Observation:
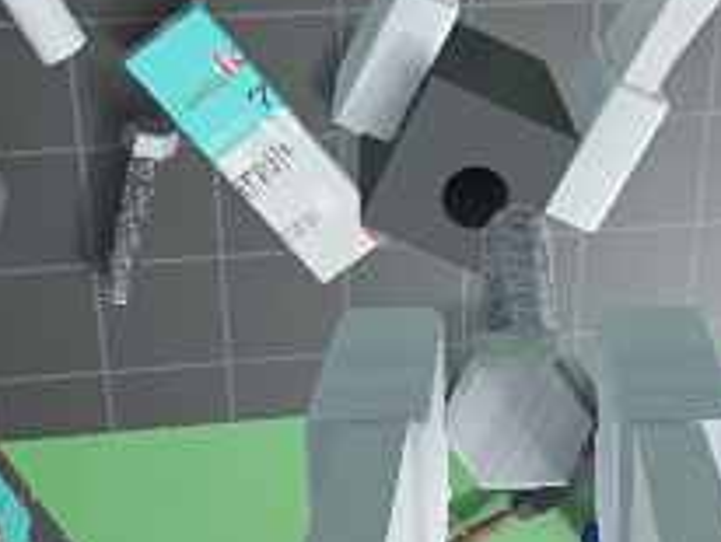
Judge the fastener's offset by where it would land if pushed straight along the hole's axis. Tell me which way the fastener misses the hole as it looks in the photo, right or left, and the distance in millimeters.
Right, 4.3 millimeters
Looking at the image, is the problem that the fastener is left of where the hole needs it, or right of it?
It's right of it.
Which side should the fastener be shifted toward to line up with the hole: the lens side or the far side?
the far side
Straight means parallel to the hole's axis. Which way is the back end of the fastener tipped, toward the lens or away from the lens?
Toward the lens
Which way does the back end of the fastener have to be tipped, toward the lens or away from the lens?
Away from the lens
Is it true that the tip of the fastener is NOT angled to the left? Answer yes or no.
yes
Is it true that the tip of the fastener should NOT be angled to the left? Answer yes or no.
no
